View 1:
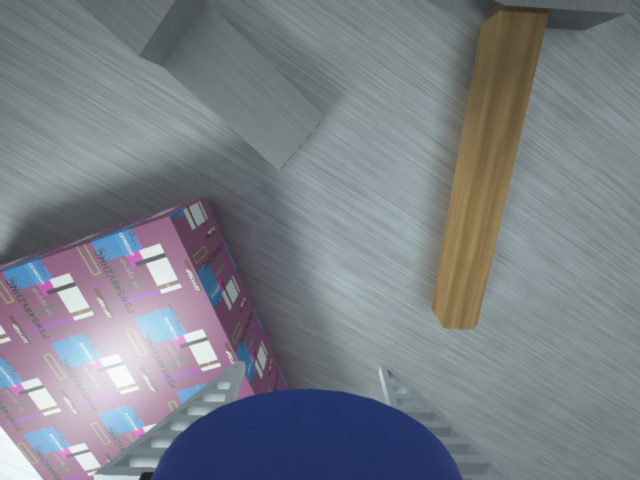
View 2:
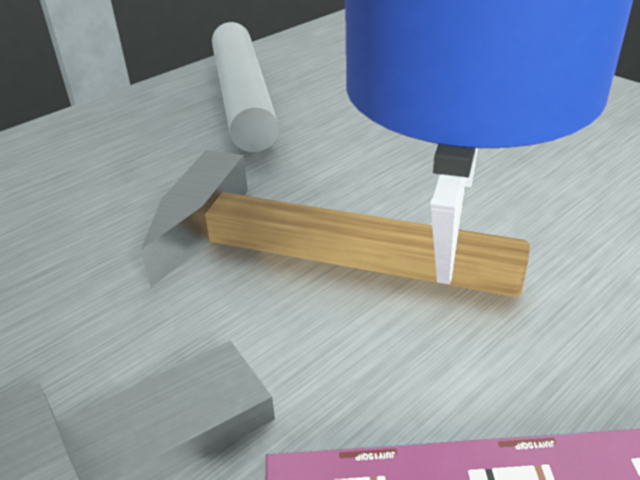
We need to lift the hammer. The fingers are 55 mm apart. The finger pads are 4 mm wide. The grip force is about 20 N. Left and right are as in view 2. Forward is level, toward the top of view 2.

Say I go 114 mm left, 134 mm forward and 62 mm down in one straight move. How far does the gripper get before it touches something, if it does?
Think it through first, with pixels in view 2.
Path of the gripper's tip: [456, 227] to [213, 181]
Height above the table: 105 mm to 43 mm
Nothing is in the way.
Answer: All the way
